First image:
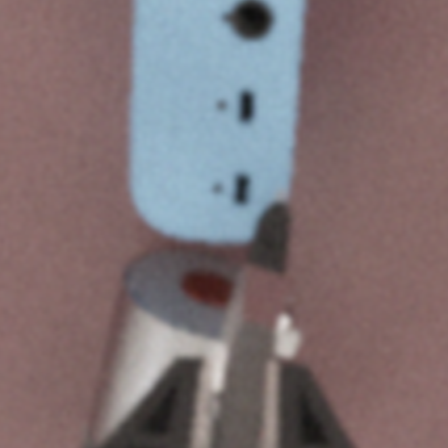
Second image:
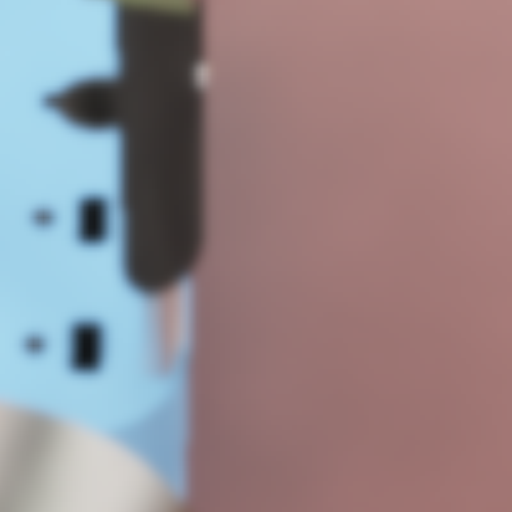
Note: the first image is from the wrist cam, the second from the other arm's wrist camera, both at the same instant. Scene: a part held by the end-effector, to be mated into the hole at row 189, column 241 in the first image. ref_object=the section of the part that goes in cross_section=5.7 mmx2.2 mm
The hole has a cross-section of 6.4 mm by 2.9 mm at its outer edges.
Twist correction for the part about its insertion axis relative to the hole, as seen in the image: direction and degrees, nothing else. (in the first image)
counterclockwise 15°
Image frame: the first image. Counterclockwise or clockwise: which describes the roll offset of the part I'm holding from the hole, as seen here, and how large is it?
Clockwise, 15°.
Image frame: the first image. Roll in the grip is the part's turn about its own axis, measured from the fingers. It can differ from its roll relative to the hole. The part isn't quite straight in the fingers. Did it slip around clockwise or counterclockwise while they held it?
It slipped around clockwise, 15 degrees.
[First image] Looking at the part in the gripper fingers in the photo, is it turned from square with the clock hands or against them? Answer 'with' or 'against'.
with
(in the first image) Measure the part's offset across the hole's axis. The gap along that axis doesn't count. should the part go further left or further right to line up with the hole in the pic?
further left
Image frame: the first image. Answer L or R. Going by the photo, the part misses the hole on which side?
R
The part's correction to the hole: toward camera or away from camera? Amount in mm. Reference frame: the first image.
Toward camera, 1.1 mm.
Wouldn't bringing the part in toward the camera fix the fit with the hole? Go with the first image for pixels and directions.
Yes
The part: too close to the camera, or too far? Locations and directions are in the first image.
Too far
